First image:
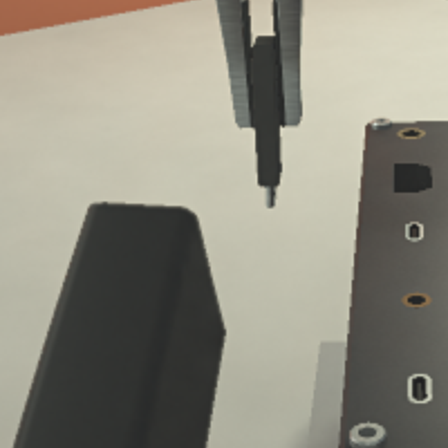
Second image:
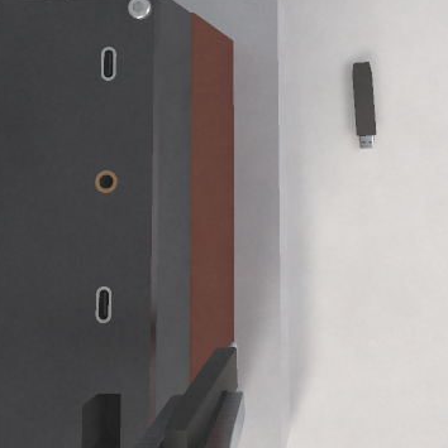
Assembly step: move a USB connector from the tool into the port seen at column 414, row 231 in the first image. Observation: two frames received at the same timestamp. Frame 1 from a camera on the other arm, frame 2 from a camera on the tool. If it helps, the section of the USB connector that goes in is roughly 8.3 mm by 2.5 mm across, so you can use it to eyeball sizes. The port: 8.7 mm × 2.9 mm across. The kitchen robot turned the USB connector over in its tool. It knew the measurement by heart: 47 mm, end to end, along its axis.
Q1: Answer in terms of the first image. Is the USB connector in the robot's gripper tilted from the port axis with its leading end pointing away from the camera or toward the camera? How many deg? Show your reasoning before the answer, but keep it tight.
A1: Leading end at (271, 202)
30 mm back along its center line: (266, 100)
If it were straight, that would be at (264, 99)
The difference has a component of 0.8 px toward the camera
At about 1.26 px/mm, that's 0.8 / 1.26 = 0.6 mm
Its back end leans asin(0.6 / 30) = 1° that way, so its leading end points away from the camera
Answer: Away, 1 deg

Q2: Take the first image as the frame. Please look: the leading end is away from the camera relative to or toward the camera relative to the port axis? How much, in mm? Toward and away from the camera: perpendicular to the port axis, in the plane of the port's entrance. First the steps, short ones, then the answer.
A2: The first image: leading end at (271, 202), port at (414, 231)
The second image: leading end at (233, 356), port at (103, 304)
Let g be the gap along the axis, d the offset away from the first image's camera, and s the offset to the right in the first image
s ≈ -37.6 mm
In the first image it looks 8.5 mm out along the axis: 0.89 g + 0.45 d + 0.03 s = 8.5
In the second image it looks 33.2 mm across the axis (down is positive): 0.87 d - 0.5 s = 33.2
Solving: g = 2.4 mm, d = 16.6 mm
Answer: Away, 16.6 mm

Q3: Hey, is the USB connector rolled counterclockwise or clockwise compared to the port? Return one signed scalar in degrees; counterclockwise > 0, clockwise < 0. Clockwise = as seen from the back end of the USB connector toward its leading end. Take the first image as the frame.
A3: 2

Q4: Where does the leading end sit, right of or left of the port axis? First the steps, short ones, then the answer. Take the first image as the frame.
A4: Leading end at (271, 202), port at (414, 231)
Gap along the axis ≈ 2.6 mm
Pushed straight in, it lands at (271, 210)
Its miss has a component of 141.2 px left
Scale that way ≈ 3.75 px/mm
Offset = 141.2 / 3.75 = 37.7 mm
Answer: Left
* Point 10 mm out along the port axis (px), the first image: (413, 197)
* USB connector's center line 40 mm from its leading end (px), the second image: (186, 434)
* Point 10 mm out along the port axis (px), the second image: (86, 316)
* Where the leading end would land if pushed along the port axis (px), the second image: (235, 352)

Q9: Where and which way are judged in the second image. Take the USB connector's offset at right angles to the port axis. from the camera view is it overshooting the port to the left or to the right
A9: to the right
